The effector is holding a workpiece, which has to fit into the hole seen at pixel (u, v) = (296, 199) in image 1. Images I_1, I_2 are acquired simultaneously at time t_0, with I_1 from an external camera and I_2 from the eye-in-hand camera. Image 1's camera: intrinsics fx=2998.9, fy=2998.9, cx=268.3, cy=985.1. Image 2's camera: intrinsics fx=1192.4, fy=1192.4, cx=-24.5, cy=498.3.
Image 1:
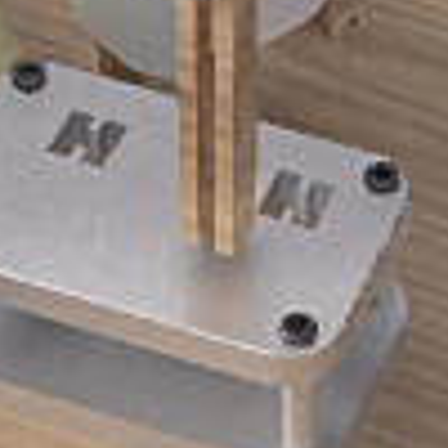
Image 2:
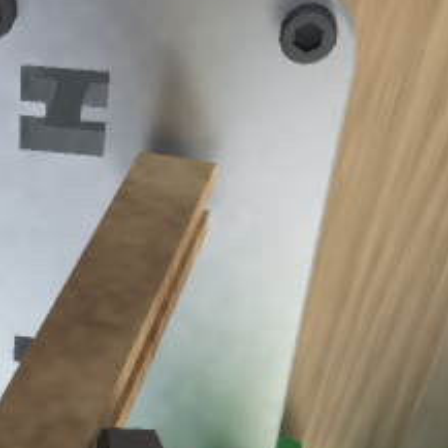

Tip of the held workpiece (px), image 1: (218, 233)
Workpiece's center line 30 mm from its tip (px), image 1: (217, 64)
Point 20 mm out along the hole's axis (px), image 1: (295, 101)
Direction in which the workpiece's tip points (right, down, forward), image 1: [-0.01, 0.62, 0.78]
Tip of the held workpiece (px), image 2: (173, 192)
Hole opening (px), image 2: (63, 111)
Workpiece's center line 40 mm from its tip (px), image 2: (75, 392)
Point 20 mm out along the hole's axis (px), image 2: (32, 189)
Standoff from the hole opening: 3 mm
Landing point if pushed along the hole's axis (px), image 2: (175, 181)
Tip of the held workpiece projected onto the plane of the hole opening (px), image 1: (219, 246)
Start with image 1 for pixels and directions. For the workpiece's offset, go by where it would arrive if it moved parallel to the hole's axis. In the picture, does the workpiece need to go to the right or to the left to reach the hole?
It needs to go to the right.
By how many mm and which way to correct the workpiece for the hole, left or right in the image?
12 mm right
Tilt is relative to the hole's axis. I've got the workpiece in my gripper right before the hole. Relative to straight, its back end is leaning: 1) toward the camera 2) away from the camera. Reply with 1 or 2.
2
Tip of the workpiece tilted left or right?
Left
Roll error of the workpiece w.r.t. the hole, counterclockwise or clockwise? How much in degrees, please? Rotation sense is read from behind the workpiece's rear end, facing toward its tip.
0°
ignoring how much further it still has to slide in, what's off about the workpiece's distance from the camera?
it's too close
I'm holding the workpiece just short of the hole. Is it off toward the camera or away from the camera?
It's off toward the camera.
